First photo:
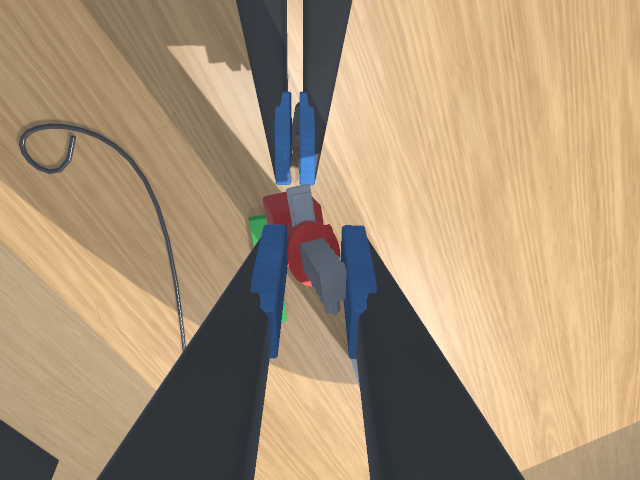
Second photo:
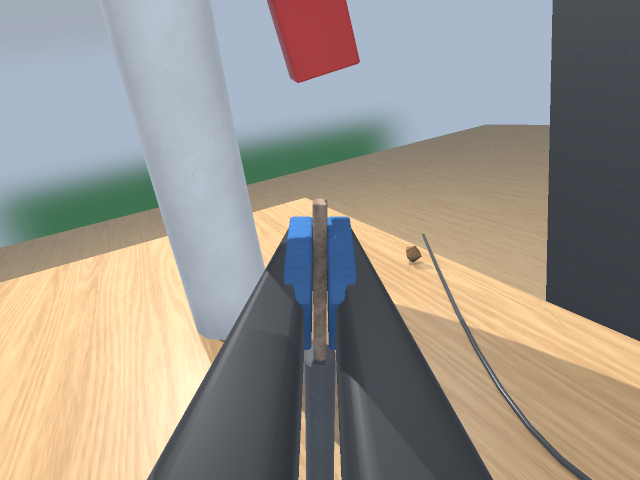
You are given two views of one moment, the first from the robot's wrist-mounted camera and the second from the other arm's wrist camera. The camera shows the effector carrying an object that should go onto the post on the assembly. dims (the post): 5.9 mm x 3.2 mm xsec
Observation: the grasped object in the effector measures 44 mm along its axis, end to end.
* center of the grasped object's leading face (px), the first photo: [288, 216]
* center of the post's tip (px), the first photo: [294, 174]
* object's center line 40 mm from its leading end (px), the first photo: [329, 278]
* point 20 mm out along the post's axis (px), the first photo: [291, 196]
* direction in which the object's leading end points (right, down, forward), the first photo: [-0.29, -0.38, 0.88]
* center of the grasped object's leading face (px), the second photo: [322, 71]
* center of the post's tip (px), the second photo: [320, 202]
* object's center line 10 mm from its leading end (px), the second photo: [309, 19]
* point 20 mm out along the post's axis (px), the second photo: [320, 107]
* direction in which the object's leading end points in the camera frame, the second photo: [0.28, 0.86, 0.43]
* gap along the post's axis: 27 mm
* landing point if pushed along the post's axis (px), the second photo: [322, 198]
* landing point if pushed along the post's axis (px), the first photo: [292, 183]

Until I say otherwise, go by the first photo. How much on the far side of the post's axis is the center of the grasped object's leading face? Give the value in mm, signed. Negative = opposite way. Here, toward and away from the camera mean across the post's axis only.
3

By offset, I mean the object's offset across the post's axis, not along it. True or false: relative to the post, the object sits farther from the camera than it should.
True

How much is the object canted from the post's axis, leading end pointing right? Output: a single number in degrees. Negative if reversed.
-15

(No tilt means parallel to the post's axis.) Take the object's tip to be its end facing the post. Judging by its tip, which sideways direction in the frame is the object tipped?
Left

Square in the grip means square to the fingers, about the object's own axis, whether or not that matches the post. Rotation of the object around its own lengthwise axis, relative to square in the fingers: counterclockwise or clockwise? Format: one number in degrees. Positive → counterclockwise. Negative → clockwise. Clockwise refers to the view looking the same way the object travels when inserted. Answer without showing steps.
9

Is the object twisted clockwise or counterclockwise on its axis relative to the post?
counterclockwise

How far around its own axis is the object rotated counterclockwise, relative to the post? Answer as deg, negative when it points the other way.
8

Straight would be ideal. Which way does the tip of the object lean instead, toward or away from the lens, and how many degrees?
Away from the lens, 8°

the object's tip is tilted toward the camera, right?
no
